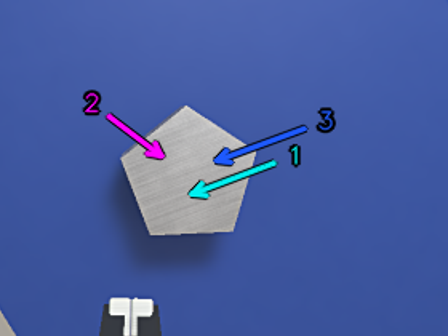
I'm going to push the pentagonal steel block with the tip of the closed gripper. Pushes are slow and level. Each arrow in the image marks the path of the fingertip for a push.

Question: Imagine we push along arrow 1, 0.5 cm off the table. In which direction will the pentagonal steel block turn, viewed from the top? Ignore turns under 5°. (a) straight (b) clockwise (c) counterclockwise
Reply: b

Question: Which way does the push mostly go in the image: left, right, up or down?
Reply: left
